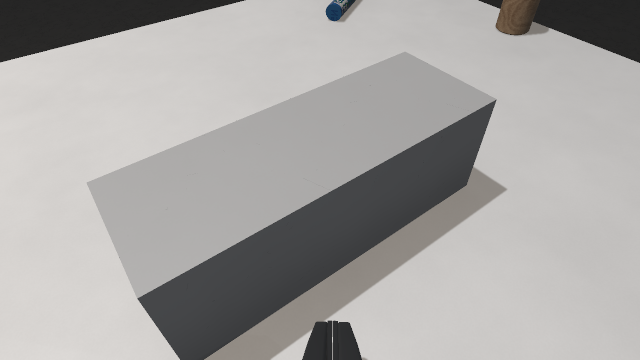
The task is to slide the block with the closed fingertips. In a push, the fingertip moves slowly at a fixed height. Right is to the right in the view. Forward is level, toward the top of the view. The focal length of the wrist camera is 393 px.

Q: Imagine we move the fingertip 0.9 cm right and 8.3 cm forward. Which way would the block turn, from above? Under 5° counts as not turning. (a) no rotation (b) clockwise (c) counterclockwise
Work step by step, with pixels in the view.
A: The push goes from (332, 330) to (346, 170).
In the view, it goes mostly up.
The center of mass is at (314, 184). Projected to the push's height, it's at (315, 193).
The push's line passes right of the center of mass.
Pushing up, right of the center of mass, turns it counterclockwise.
Answer: c

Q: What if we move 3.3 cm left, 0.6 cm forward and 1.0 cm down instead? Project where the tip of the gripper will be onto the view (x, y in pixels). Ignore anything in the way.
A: (248, 327)

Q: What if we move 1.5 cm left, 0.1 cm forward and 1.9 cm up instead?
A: (287, 302)

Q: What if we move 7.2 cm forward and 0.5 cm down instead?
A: (329, 194)

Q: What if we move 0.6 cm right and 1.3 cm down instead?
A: (347, 344)

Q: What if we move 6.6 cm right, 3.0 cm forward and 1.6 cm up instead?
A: (503, 233)

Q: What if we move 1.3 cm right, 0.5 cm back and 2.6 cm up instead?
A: (376, 309)

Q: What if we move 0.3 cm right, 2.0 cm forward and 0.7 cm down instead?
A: (339, 289)
